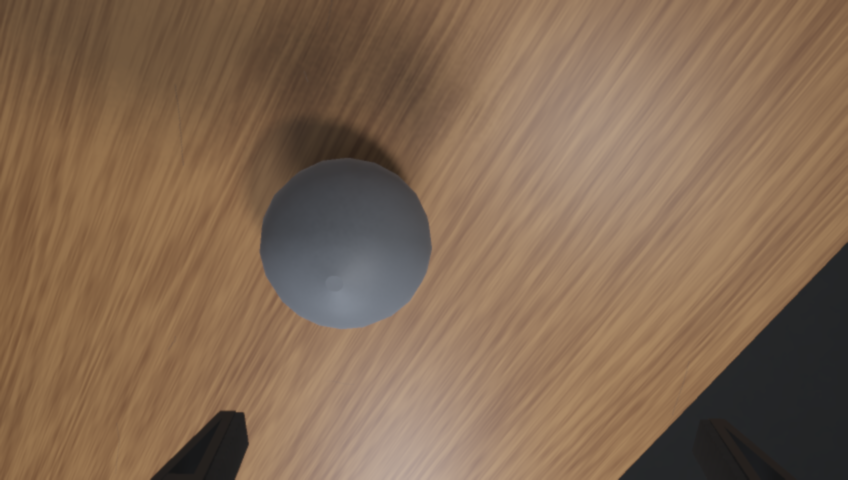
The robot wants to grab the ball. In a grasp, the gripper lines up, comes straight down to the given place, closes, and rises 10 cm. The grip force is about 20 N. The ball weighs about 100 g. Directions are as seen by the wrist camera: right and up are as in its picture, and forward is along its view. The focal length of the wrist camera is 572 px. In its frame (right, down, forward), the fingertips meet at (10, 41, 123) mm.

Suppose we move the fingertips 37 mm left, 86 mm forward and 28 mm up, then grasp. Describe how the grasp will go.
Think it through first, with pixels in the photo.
Open fingertips: (217, 272) and (480, 276)
Their height above the table: 62 mm
Way in: clear.
The fingers overlap it by 7 mm from their tips.
They meet a corner or a slope.
That's too steep for friction to hold.
Answer: It slips out of the fingers as they lift.

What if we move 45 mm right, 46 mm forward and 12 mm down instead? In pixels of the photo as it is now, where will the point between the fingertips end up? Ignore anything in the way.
(609, 421)

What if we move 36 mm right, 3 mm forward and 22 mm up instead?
(634, 325)
